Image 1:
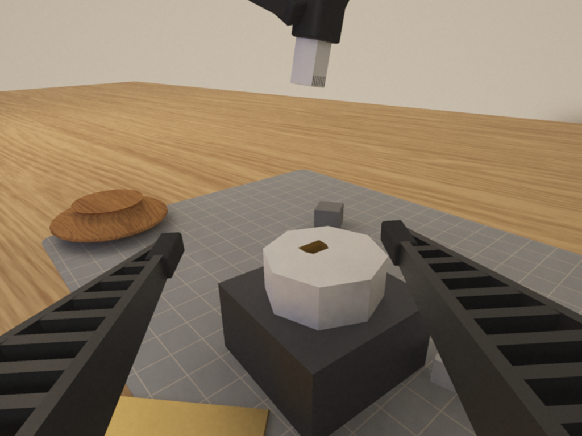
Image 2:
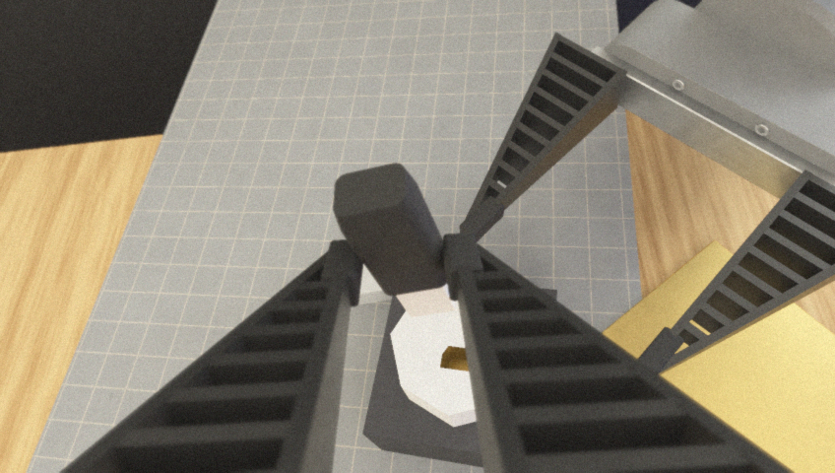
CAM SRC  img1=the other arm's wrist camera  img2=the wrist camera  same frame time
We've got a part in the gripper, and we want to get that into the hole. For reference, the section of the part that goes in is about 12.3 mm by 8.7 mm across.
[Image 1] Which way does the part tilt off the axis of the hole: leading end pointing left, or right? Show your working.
Leading end at (308, 85)
20 mm back along its center line: (317, 28)
If it were straight, that would be at (309, 27)
The difference has a component of 8.1 px right
At about 2.75 px/mm, that's 8.1 / 2.75 = 2.9 mm
Its rear end leans asin(2.9 / 20) = 8° that way, so its leading end points left
Answer: left
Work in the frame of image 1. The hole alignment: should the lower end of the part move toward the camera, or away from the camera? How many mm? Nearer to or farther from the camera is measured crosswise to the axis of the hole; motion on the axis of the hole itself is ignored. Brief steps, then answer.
Image 1: leading end at (308, 85), hole at (314, 247)
Image 2: leading end at (432, 300), hole at (458, 358)
Let g be the gap along the axis, d the offset away from image 1's camera, and s the offset to the right in image 1
s ≈ -3.2 mm
In image 1 it looks 62.1 mm out along the axis: 0.88 g + 0.47 d = 62.1
In image 2 it looks -2.4 mm across the axis (right is positive): -0.89 d - 0.45 s = -2.4
Solving: g = 68.3 mm, d = 4.3 mm
Answer: toward, 4.3 mm
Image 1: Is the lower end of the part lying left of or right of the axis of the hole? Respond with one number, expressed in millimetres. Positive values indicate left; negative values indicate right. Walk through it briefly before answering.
Leading end at (308, 85), hole at (314, 247)
Gap along the axis ≈ 68.2 mm
Pushed straight in, it lands at (307, 242)
Its miss has a component of 7.0 px left
Scale that way ≈ 2.2 px/mm
Offset = 7.0 / 2.2 = 3.2 mm
Answer: +3.2
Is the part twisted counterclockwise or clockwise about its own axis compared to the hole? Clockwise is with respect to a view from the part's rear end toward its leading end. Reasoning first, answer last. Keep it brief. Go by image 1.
Across its leading end, its midline runs from (300, 84) to (317, 87)
Matched to the hole, that would run from (302, 84) to (316, 87)
So it's rolled about 13° counterclockwise
Answer: counterclockwise
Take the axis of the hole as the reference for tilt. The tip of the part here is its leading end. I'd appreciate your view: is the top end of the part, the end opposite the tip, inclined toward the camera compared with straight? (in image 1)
No
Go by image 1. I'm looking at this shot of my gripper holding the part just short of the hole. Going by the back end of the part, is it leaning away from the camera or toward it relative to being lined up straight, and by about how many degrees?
Away from the camera, 3°
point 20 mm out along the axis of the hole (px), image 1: (315, 206)
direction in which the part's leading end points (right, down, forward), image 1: [-0.14, 0.92, 0.38]
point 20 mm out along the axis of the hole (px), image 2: (453, 340)
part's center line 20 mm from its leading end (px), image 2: (411, 262)
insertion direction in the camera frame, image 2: [0.15, 0.49, 0.86]
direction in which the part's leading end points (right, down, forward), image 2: [0.28, 0.54, 0.79]
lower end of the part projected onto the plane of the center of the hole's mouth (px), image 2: (455, 372)
